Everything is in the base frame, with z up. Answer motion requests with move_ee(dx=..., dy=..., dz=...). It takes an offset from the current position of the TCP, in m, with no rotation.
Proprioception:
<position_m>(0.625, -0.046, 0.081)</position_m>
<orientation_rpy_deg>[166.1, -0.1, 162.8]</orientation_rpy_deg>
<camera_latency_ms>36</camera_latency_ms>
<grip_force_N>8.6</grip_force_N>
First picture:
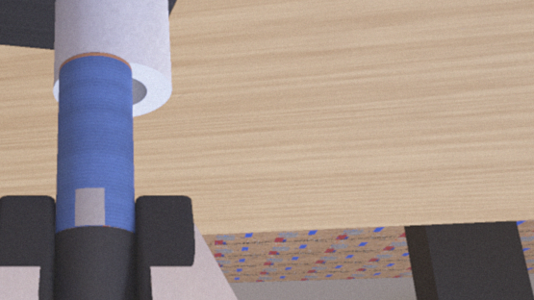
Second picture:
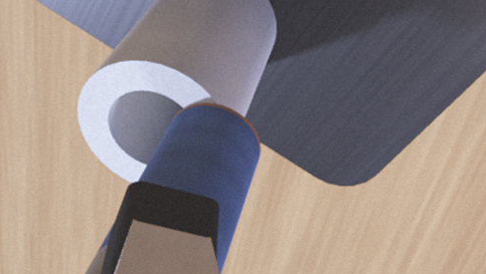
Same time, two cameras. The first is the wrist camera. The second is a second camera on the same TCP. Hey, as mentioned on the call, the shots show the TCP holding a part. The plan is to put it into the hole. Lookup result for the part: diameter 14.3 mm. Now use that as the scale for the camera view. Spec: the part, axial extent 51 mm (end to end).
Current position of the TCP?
(0.625, -0.046, 0.081)
